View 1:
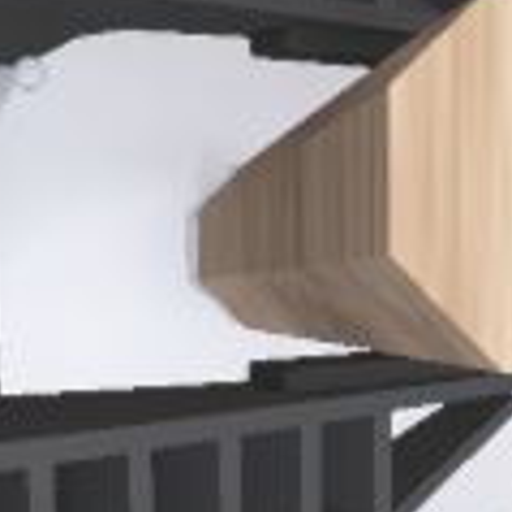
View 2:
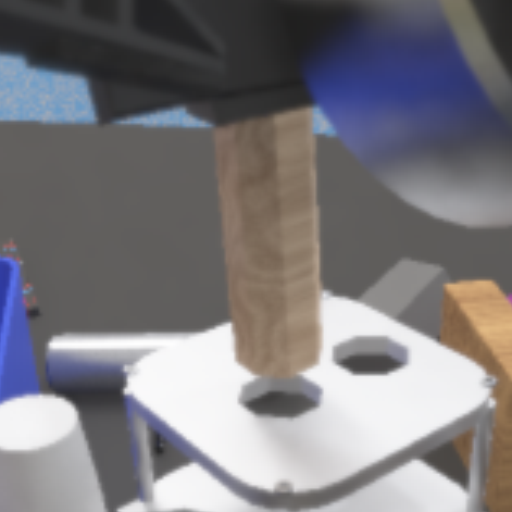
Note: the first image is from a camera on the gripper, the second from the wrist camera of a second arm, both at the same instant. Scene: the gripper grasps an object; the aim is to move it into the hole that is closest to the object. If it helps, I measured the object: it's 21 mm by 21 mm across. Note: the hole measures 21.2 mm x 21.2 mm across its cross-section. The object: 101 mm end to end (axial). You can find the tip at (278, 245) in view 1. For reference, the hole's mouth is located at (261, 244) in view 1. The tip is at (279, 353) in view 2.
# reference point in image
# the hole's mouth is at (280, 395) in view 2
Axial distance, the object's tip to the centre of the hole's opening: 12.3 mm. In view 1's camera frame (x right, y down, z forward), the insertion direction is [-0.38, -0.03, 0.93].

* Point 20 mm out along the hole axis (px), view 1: (289, 246)
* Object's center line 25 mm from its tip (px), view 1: (314, 237)
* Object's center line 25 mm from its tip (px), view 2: (273, 265)
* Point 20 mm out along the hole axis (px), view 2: (278, 326)
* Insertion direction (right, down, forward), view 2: [0.05, 0.87, 0.49]
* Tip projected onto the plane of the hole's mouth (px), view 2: (280, 395)
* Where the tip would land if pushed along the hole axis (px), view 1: (262, 244)

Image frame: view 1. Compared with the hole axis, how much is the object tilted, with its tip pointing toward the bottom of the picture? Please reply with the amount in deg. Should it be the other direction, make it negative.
3

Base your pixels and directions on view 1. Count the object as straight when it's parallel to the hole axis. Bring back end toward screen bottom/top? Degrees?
Toward screen bottom, 3°

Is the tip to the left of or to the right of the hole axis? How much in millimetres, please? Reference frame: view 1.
0.0 mm

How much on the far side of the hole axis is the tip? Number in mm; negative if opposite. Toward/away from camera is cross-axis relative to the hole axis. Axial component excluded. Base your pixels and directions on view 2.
0.0

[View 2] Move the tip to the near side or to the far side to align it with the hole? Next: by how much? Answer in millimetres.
0.0 mm
